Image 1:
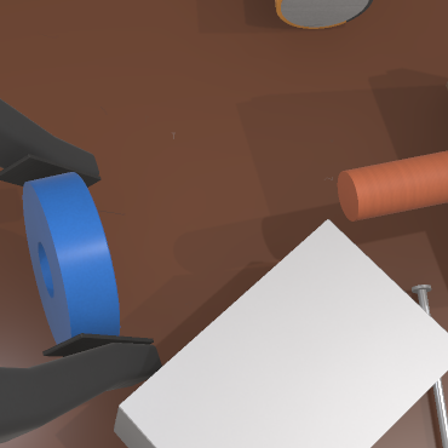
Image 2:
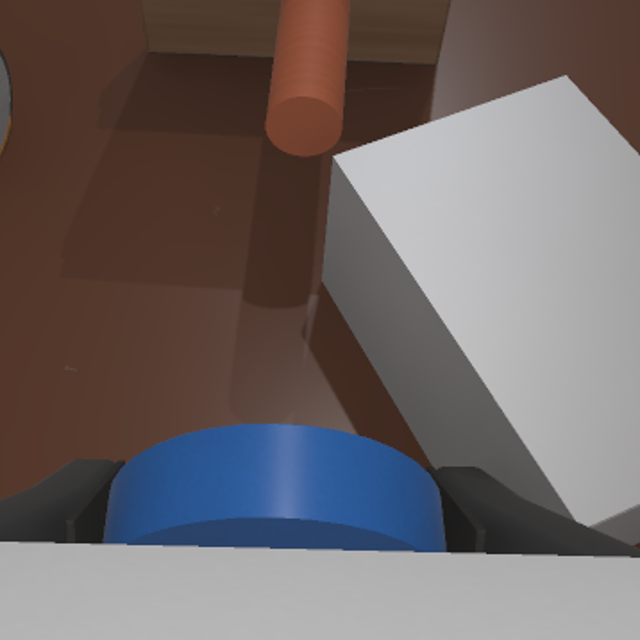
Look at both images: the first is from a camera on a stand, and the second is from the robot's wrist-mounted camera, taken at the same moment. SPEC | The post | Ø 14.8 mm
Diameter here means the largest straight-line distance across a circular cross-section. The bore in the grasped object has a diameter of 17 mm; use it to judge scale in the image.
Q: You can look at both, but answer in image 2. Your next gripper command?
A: Tilt the grasped object's tail end 3.9° to the left and 5.4° further from the camera, pivoting on its leading end. Shift the grasped object 0.0011 m to the left and 0.0081 m nearer to the camera. Then slide it straight on.
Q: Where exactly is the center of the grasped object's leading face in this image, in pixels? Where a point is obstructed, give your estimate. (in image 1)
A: [91, 259]
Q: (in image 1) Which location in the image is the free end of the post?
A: [347, 196]
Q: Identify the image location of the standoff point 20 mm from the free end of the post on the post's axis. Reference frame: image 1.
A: [281, 209]
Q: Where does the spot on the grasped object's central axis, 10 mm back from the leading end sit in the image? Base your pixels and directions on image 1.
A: [58, 266]
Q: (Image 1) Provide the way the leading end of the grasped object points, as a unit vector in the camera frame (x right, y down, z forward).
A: [0.96, -0.22, 0.20]
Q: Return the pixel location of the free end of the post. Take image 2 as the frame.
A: [303, 127]
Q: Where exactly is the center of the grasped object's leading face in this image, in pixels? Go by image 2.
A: [273, 509]
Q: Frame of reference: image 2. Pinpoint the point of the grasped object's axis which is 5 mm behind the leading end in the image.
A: [273, 538]
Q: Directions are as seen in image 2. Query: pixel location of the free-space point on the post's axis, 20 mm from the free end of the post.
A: [295, 206]
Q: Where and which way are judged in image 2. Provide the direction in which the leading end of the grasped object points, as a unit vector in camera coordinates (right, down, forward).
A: [0.04, -0.84, 0.55]
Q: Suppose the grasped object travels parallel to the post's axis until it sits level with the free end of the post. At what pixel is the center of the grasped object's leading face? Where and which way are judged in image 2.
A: [306, 159]
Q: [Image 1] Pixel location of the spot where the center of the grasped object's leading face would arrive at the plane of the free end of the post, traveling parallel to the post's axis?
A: [341, 209]
